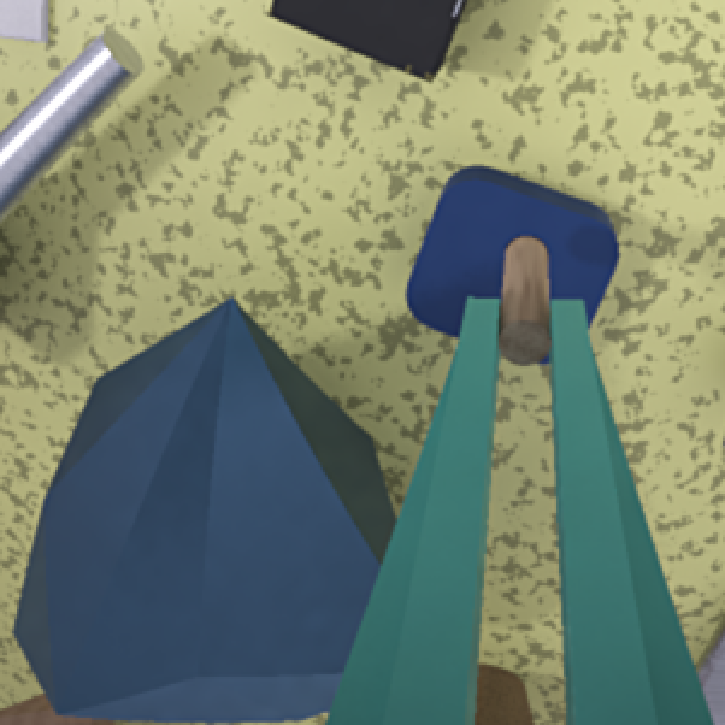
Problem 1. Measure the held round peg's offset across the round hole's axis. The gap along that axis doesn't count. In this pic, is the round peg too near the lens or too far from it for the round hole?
Too near
